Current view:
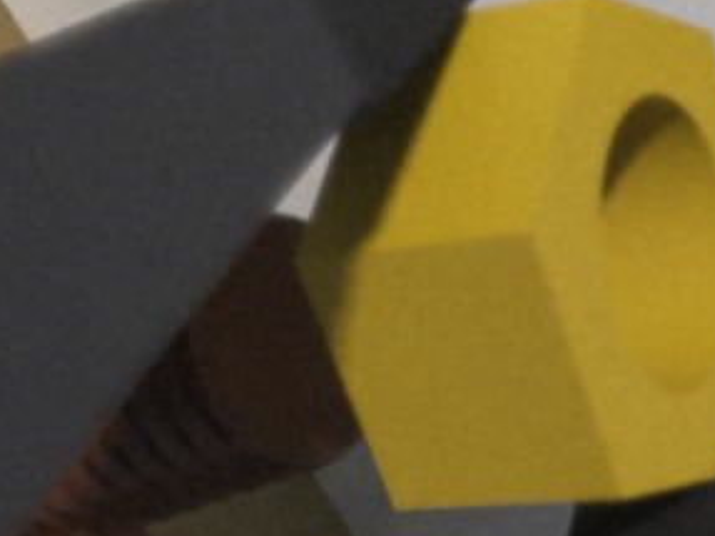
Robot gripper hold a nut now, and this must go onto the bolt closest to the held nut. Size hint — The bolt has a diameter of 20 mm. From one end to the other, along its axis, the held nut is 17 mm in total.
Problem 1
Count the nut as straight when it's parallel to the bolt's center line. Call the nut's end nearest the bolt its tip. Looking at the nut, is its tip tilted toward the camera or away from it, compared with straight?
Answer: toward

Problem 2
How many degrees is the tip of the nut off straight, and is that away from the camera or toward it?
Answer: 4.1°, toward the camera

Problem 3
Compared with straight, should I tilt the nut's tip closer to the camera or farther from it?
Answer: Farther from the camera.

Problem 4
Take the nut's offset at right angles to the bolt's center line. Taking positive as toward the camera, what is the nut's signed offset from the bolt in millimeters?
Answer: -1.8 mm

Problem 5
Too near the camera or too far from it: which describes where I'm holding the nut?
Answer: Too far from it.

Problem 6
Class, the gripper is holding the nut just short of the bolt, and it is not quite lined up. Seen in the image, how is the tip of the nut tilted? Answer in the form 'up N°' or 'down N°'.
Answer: up 12.6°
